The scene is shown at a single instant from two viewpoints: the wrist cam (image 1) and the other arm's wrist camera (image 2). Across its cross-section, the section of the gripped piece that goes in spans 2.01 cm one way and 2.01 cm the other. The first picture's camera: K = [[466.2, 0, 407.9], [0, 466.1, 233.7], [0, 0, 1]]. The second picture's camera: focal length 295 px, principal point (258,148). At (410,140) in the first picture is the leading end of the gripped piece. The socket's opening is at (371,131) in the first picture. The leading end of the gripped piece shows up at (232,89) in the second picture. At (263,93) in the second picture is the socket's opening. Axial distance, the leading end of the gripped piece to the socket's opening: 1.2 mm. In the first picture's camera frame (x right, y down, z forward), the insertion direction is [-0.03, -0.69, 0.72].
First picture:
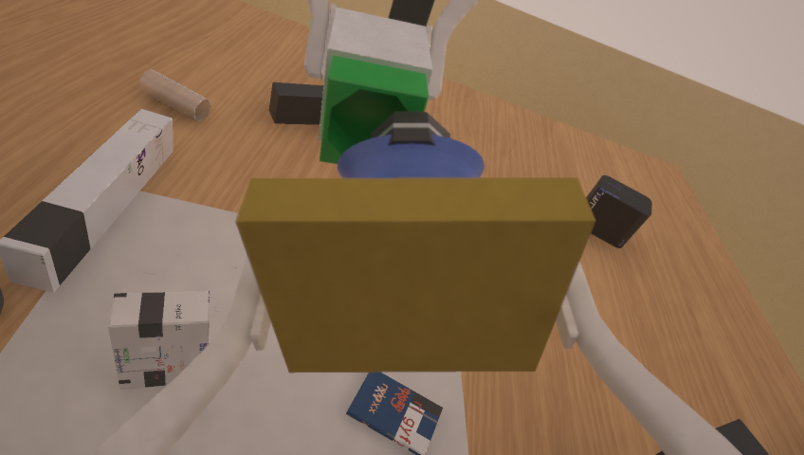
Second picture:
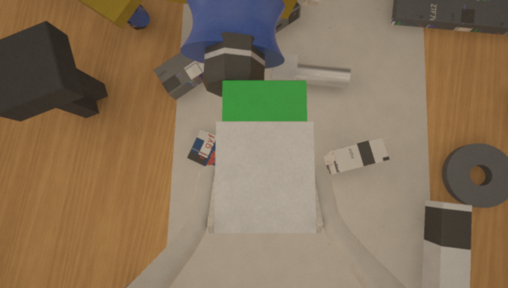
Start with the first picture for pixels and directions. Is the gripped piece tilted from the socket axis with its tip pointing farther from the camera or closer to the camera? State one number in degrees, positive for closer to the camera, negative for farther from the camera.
1

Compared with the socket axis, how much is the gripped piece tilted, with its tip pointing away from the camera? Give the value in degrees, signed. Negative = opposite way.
-1

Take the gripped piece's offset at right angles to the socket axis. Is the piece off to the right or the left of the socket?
It's off to the right.

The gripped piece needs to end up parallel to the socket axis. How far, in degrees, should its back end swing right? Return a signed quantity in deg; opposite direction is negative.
1

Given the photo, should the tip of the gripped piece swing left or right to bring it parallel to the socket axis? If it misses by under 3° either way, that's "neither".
neither

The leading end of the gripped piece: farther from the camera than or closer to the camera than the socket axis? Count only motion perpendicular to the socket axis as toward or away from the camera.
farther

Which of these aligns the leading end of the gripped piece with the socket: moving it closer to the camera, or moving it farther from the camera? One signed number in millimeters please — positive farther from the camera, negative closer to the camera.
-2.1
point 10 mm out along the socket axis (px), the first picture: (370,152)
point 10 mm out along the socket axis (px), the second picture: (263,65)
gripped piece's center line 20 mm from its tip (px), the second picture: (234,35)
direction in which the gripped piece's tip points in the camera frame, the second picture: [-0.02, 0.99, -0.16]
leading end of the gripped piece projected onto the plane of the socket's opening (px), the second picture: (232,93)
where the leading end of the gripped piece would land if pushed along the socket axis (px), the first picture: (410,138)

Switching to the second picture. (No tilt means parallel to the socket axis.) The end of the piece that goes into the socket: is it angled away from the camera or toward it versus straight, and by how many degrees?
Toward the camera, 2°

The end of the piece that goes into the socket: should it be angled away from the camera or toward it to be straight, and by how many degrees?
Away from the camera, 2°
